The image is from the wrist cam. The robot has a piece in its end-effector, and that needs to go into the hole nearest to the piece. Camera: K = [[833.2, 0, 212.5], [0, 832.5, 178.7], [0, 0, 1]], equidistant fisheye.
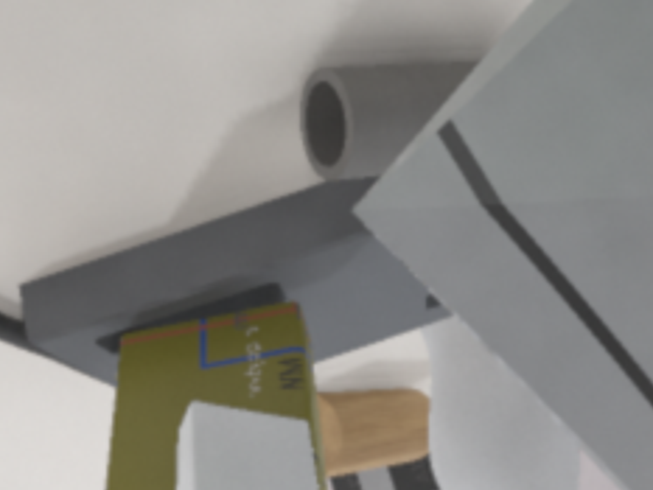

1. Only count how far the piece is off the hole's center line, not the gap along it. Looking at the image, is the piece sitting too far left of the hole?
No
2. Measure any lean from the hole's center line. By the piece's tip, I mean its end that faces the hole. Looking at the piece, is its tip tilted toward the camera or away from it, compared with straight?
away
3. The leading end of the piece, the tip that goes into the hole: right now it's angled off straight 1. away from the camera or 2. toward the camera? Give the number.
1
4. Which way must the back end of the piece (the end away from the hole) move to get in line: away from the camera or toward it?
Away from the camera
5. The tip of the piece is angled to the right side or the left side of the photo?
It is angled to the right side.
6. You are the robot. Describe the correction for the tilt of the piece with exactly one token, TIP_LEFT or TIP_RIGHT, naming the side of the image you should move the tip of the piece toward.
TIP_LEFT
